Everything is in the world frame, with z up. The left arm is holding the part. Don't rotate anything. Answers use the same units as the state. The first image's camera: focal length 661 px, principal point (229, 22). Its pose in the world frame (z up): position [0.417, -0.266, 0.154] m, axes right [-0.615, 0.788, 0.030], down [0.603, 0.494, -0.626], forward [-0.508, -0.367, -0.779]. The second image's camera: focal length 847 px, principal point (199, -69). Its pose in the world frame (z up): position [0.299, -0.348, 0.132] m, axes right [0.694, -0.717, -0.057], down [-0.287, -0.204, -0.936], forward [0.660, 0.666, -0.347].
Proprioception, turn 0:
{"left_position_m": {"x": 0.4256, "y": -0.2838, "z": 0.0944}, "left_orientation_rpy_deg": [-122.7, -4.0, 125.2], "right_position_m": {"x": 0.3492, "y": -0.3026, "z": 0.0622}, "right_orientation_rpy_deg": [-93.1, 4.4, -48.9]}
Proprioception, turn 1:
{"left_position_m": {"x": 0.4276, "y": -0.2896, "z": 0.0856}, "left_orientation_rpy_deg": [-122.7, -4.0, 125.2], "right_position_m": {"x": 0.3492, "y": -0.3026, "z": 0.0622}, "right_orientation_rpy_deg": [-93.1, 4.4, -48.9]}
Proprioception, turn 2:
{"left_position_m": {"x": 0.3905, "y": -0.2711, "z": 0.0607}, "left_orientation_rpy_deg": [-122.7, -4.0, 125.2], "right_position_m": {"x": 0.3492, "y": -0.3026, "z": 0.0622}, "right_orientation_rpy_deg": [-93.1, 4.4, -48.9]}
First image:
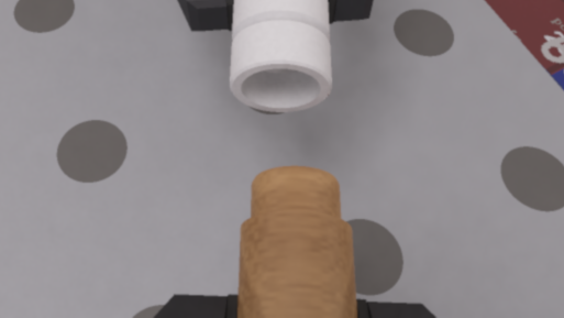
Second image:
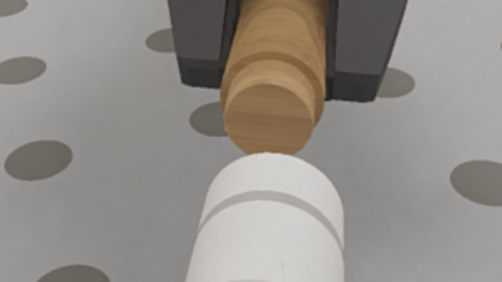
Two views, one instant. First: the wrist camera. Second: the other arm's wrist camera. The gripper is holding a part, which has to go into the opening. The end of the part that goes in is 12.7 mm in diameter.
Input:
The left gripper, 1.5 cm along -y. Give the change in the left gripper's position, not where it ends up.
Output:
{"x": 0.0000, "y": -0.0150, "z": 0.0000}
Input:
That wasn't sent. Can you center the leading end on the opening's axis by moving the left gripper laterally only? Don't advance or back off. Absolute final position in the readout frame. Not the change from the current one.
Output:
{"x": 0.3915, "y": -0.2728, "z": 0.0582}
